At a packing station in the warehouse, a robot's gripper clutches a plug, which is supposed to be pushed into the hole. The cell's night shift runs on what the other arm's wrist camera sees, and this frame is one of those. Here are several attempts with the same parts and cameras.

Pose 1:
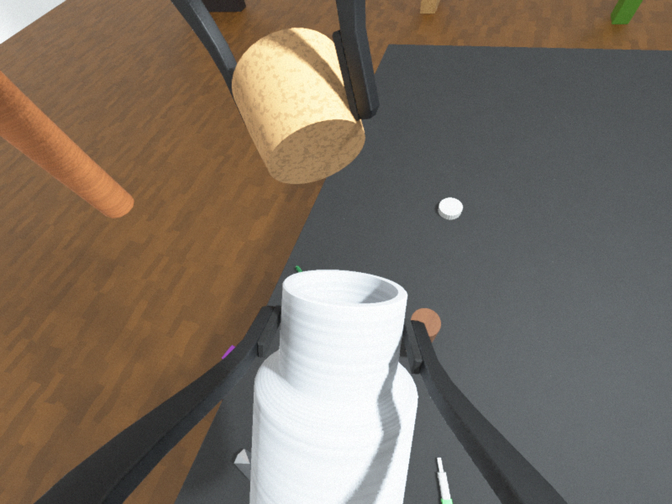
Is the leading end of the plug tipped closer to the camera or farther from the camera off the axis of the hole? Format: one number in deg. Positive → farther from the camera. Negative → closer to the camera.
-24
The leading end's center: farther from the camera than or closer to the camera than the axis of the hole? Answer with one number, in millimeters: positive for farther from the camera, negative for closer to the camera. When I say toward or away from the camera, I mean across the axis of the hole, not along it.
-1.1
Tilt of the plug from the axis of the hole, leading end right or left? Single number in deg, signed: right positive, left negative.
24
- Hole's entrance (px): (344, 284)
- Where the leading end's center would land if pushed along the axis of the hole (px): (308, 282)
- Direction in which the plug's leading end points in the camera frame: [0.34, 0.92, -0.20]
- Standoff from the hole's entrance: 37.5 mm

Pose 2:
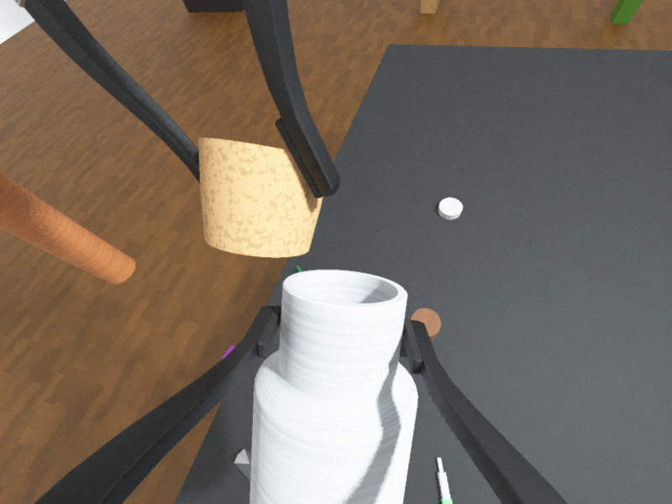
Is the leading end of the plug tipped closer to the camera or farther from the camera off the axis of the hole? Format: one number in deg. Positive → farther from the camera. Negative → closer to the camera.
4
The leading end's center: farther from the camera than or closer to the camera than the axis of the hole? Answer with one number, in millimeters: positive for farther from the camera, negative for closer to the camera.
-1.3
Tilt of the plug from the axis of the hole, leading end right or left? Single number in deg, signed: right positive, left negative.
-4
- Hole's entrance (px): (344, 284)
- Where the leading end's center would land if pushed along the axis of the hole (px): (258, 281)
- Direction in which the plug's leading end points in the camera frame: [-0.15, 0.96, 0.23]
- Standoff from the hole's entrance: 11.7 mm

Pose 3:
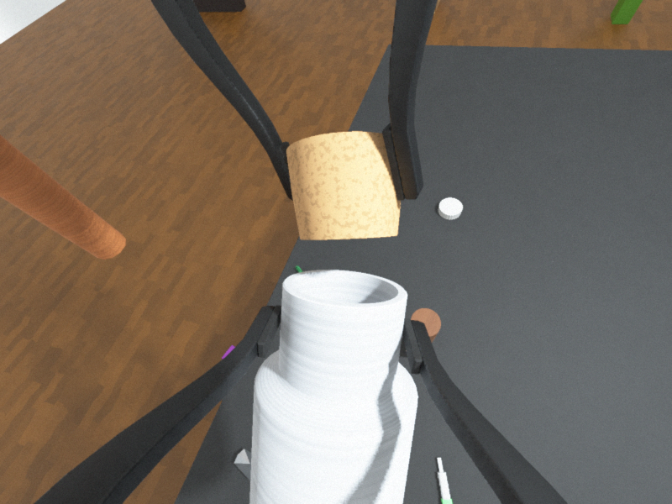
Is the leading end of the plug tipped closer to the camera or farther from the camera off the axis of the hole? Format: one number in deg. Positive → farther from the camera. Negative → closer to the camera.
-5
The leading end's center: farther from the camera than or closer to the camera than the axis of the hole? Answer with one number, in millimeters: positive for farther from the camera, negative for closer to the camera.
-0.1
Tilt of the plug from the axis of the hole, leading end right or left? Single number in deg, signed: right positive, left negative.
8
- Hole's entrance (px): (344, 284)
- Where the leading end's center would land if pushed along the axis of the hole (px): (344, 284)
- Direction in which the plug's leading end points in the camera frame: [0.04, 1.00, 0.08]
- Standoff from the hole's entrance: 15.0 mm

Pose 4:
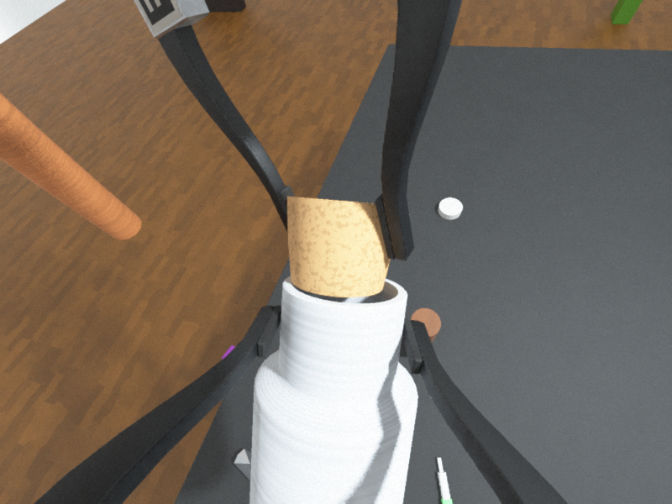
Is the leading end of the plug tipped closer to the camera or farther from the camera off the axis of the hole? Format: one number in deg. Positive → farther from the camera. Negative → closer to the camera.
0
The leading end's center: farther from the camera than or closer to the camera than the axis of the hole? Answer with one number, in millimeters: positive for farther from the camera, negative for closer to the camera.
1.9
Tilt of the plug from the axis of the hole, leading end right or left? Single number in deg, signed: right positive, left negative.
0
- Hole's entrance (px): (344, 284)
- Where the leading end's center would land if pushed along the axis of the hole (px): (337, 282)
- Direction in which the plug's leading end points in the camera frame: [-0.08, 0.98, 0.17]
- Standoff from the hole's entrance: 0.2 mm

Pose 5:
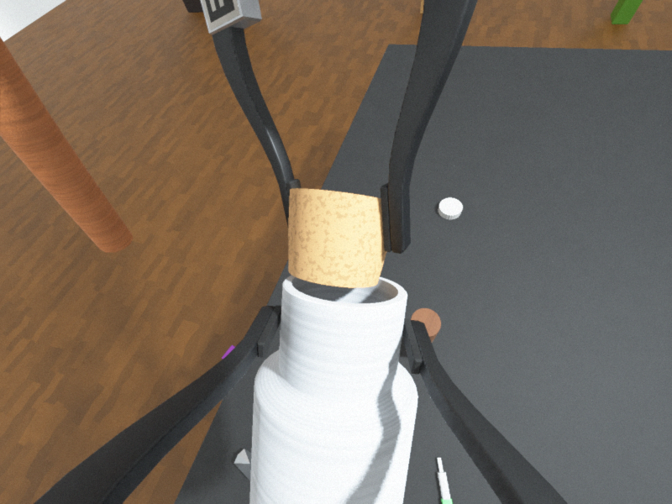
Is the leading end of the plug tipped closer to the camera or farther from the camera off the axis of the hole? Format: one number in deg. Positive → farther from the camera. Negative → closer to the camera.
-4
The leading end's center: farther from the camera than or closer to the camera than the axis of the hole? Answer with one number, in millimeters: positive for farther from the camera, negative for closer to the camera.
4.6
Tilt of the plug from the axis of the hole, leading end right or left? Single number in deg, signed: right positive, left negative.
-3
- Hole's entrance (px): (344, 284)
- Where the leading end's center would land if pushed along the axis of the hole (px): (333, 279)
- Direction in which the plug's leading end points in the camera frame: [-0.13, 0.98, 0.11]
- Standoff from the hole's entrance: 1.3 mm

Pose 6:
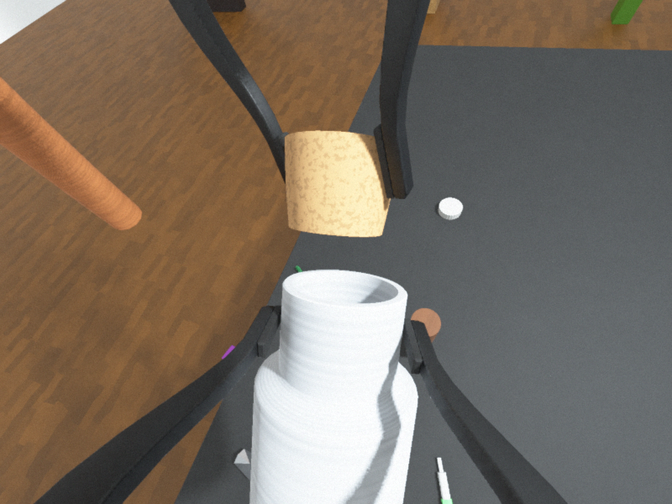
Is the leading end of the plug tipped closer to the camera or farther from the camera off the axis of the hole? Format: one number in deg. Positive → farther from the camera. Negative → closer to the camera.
0
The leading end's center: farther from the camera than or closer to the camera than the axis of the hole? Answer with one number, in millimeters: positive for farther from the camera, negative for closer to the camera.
3.5
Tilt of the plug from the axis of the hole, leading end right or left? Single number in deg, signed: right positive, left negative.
0
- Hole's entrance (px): (344, 284)
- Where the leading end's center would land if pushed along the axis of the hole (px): (331, 280)
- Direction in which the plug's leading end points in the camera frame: [-0.08, 0.98, 0.17]
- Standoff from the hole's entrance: 16.5 mm

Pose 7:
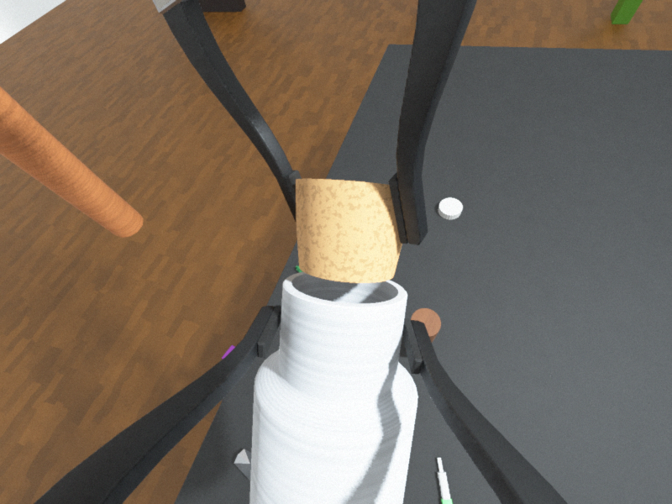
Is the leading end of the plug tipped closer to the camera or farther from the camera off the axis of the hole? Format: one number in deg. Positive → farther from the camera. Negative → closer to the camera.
0
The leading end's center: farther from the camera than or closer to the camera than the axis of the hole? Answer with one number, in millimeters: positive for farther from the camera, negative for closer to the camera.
0.0
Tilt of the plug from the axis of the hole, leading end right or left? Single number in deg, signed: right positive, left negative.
0
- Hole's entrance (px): (344, 284)
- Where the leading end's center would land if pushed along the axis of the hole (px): (344, 284)
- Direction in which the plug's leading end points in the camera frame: [-0.08, 0.98, 0.17]
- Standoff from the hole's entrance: 5.0 mm

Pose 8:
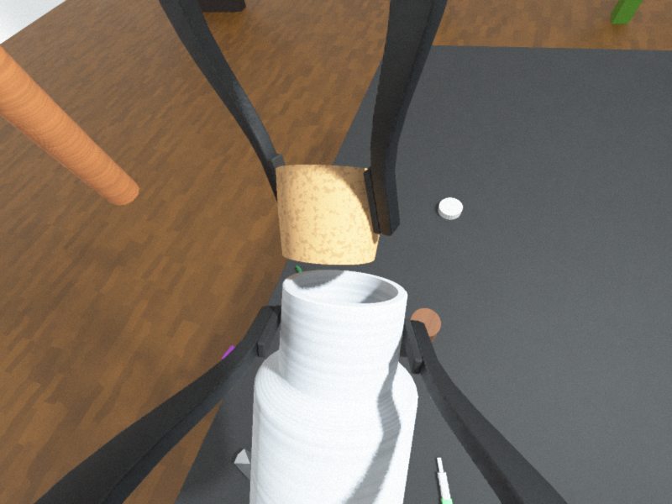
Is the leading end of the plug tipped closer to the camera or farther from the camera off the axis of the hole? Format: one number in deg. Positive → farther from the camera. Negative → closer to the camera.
-1
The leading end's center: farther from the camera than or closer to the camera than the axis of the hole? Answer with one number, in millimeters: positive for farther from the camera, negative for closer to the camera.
3.3
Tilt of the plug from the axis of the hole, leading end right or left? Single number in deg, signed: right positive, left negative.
2
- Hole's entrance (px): (344, 284)
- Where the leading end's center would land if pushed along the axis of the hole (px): (326, 280)
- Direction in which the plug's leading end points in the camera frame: [-0.05, 0.99, 0.15]
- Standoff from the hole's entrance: 8.2 mm
